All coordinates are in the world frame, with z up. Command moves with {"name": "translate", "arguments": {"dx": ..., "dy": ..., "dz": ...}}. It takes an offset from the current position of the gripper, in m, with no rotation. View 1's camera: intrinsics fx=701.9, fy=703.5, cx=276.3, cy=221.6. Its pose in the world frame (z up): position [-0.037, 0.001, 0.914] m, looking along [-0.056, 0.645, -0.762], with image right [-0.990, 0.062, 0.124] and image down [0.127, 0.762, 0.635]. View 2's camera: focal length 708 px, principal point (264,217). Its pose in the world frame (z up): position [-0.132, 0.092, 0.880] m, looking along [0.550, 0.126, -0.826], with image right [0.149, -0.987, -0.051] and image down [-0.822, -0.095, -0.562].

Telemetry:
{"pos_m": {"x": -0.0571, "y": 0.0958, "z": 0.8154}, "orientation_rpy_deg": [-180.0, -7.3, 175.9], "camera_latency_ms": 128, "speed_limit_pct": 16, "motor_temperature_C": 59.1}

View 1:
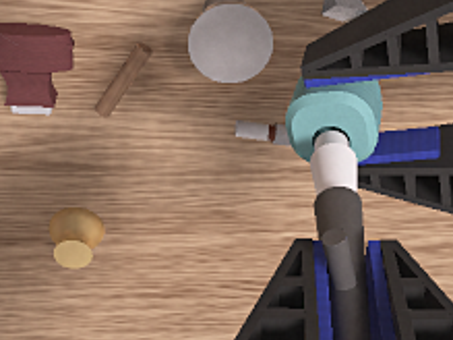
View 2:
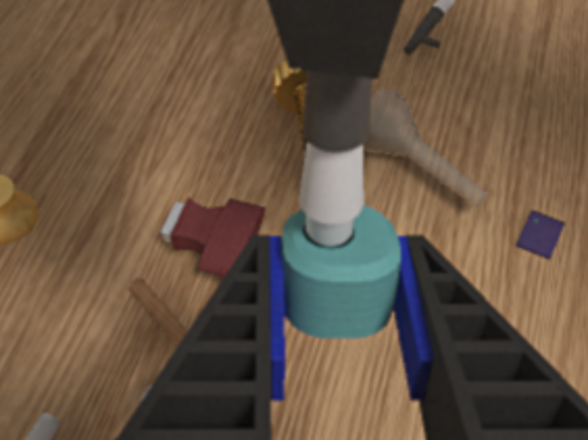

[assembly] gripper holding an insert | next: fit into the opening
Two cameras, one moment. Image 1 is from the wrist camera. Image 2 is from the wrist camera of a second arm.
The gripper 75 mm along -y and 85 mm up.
{"name": "translate", "arguments": {"dx": 0.0000, "dy": -0.0750, "dz": 0.0850}}
